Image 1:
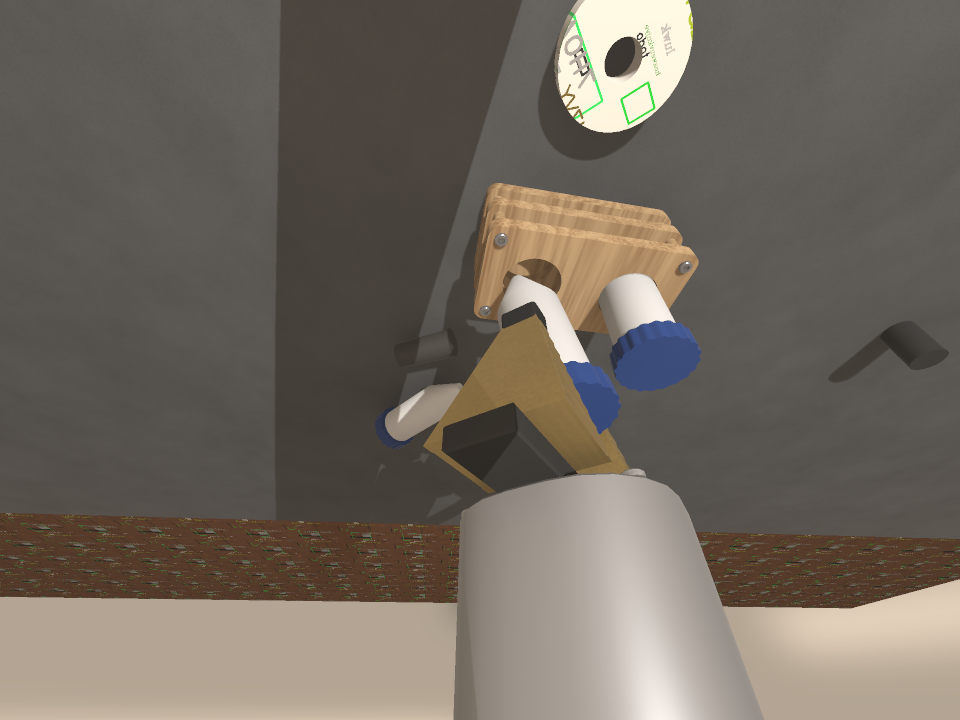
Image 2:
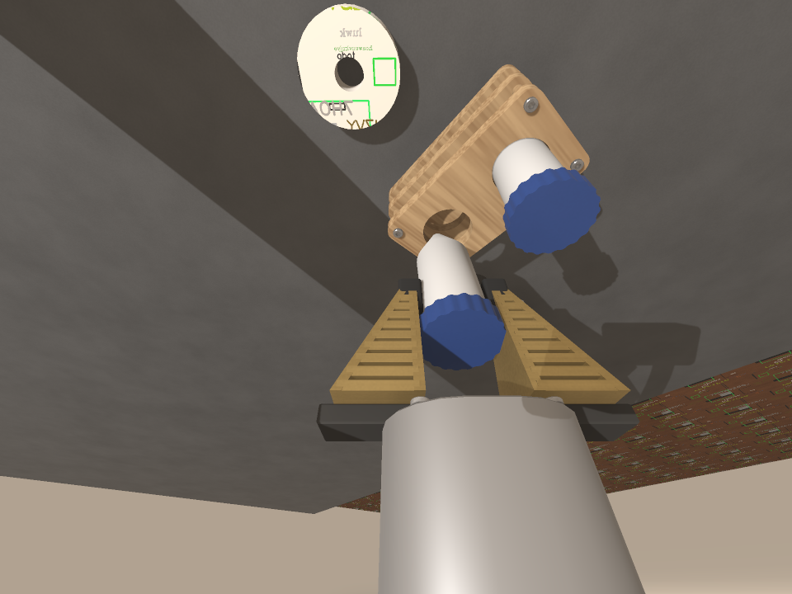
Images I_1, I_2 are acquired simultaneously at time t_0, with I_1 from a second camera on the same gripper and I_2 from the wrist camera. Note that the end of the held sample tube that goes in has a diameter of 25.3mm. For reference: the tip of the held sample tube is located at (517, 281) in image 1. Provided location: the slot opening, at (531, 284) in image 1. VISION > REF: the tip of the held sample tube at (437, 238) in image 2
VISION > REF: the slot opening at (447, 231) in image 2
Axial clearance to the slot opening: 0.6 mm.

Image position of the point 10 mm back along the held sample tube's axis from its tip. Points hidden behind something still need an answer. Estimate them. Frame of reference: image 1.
(522, 294)

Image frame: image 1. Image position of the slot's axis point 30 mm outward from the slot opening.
(539, 330)

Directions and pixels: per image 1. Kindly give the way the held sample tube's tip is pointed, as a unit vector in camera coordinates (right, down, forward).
[-0.13, -0.68, 0.72]

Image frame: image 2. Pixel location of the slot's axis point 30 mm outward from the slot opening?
(454, 268)

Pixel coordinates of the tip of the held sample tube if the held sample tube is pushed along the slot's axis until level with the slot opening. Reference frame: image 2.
(437, 238)

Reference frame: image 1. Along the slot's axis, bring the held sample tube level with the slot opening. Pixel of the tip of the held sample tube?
(517, 280)

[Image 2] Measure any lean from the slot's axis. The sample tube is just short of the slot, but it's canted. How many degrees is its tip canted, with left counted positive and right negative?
+2.7°

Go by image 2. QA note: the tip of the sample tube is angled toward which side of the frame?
Left

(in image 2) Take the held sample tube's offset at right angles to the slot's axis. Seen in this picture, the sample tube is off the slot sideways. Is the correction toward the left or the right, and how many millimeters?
Toward the right, 6 mm

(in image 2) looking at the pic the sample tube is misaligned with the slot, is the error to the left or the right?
to the left

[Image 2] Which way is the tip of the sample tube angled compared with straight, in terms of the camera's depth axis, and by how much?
Away from the camera, 7.4°

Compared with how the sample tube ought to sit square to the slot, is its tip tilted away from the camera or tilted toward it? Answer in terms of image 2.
Away from the camera

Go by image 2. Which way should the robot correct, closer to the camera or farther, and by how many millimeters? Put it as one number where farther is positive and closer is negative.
-3 mm

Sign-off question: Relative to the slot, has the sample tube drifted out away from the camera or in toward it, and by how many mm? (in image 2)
Out away from the camera, 3 mm

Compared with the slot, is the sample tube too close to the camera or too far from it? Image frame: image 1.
Too close

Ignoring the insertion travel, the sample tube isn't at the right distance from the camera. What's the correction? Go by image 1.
Move it farther from the camera.
